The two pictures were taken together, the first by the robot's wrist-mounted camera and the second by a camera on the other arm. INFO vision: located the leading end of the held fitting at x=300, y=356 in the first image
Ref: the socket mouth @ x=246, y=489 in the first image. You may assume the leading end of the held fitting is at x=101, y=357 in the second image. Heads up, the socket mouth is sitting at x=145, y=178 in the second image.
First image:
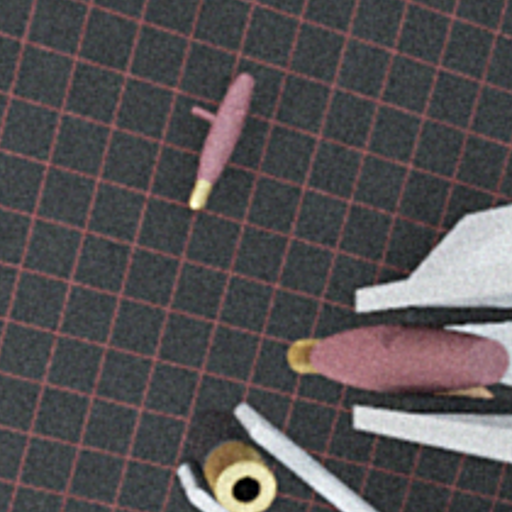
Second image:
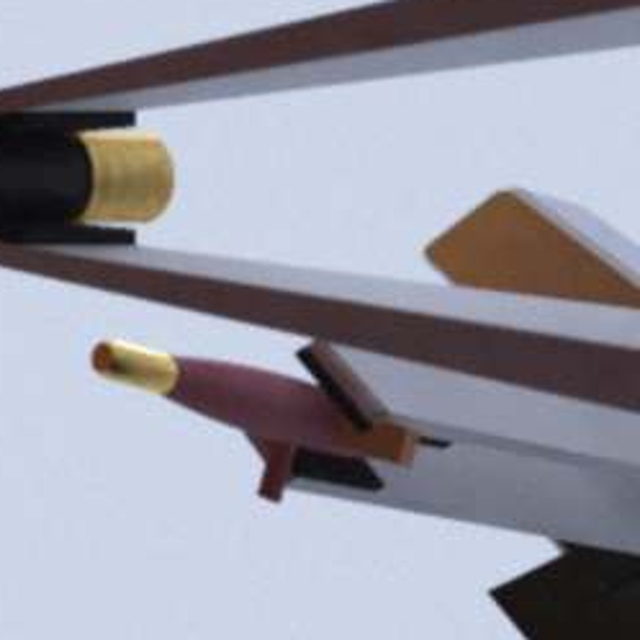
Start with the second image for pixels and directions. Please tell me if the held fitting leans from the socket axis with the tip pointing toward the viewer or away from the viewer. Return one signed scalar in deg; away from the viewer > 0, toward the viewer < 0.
-6
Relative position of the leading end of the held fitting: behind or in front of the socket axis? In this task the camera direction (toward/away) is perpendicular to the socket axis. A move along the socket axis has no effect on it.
Behind
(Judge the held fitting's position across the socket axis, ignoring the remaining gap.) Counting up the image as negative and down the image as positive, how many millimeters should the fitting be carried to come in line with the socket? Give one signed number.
-24.8 mm
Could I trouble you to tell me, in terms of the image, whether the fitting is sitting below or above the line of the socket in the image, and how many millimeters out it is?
Below, 24.8 mm
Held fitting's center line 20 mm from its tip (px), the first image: x=358, y=357
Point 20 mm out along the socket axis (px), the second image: x=295, y=178
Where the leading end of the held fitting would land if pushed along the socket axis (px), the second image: x=91, y=357
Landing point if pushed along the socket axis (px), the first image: x=297, y=353
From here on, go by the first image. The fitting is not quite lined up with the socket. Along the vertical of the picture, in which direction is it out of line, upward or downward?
Upward
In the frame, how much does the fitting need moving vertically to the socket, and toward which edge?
28.1 mm, toward the bottom edge
